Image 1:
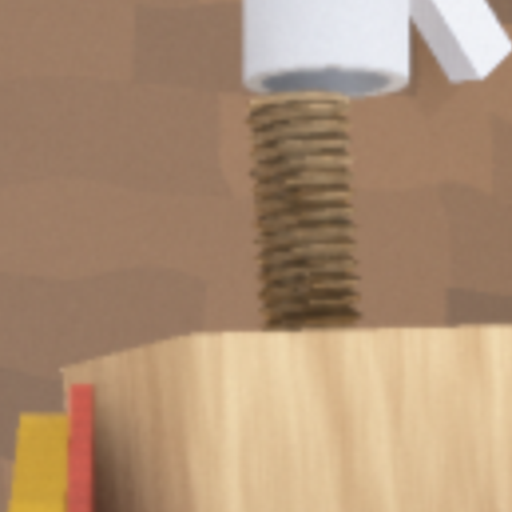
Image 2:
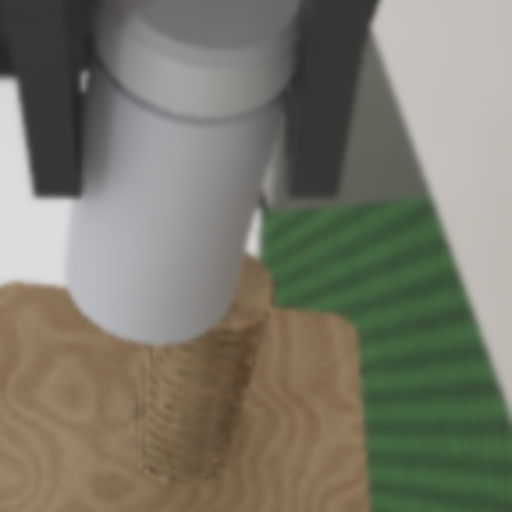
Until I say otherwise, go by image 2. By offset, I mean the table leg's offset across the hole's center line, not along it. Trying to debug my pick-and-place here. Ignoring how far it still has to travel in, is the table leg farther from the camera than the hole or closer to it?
Farther
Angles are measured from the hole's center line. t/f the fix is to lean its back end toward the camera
false
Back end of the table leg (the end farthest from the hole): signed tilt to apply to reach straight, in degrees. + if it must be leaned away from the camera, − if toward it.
3°
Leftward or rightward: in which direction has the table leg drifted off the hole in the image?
Rightward
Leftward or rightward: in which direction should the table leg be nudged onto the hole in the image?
Leftward
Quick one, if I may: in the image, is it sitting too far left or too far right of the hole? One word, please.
right
